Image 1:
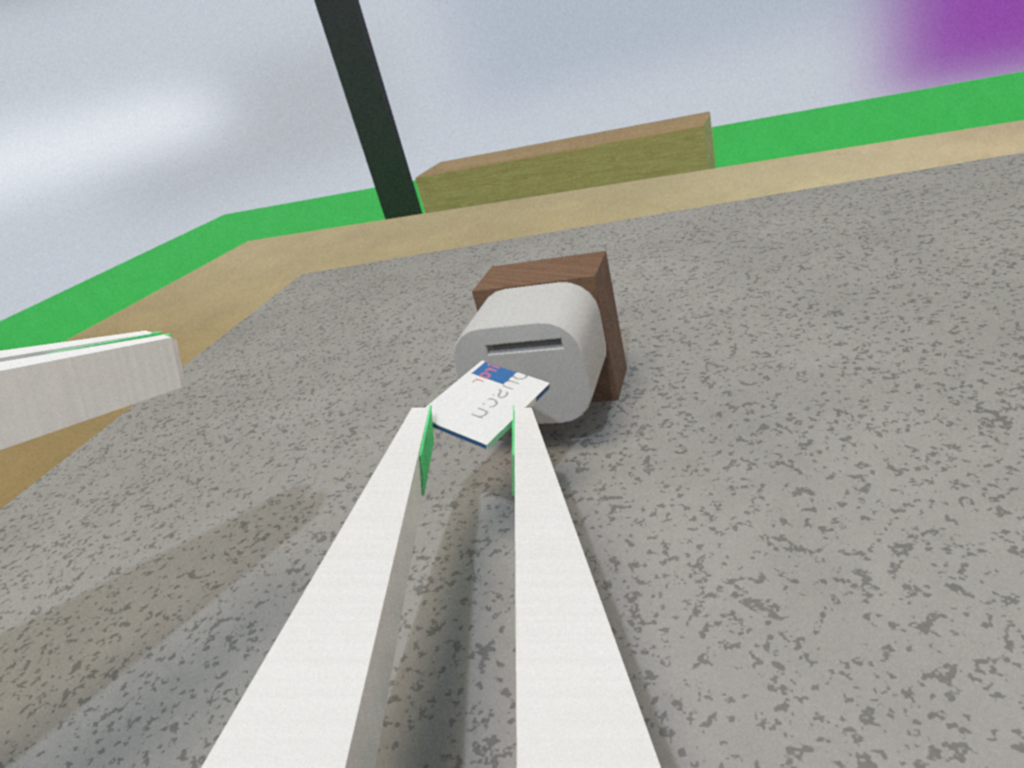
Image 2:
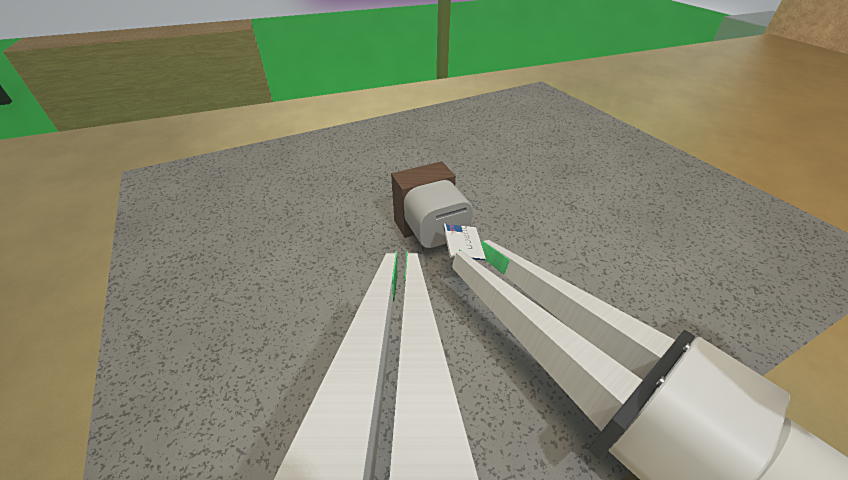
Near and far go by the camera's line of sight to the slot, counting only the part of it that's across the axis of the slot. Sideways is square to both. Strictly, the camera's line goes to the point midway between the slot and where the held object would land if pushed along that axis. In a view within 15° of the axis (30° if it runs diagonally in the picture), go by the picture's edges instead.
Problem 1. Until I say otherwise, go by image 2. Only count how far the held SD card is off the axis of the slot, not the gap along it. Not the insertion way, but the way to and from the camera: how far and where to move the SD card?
2.4 mm closer to the camera

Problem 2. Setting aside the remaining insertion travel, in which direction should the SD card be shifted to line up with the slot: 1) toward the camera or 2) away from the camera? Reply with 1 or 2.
1

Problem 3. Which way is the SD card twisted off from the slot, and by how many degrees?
Clockwise, 13°

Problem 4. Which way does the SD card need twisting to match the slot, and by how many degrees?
Counterclockwise, 13°

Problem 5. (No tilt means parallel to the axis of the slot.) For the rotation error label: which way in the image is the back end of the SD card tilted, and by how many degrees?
Left, 15°

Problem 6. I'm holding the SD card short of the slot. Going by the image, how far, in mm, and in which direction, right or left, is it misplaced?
1.4 mm, left

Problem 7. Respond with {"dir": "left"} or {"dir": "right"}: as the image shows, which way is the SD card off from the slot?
{"dir": "left"}

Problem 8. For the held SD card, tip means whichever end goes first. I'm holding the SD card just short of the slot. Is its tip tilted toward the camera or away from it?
Away from the camera.

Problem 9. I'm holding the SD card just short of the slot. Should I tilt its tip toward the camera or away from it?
Toward the camera.

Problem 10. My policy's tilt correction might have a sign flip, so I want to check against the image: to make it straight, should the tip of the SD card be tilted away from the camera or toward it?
The tip should be tilted toward the camera.
